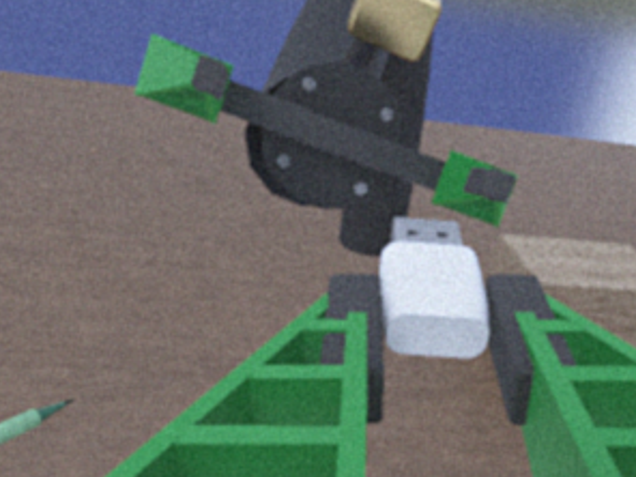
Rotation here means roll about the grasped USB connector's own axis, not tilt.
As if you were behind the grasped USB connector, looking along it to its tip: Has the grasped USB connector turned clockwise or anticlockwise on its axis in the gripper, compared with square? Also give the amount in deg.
4° clockwise
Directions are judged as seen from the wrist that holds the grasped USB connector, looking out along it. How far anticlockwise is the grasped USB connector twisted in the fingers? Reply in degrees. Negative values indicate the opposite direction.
-4
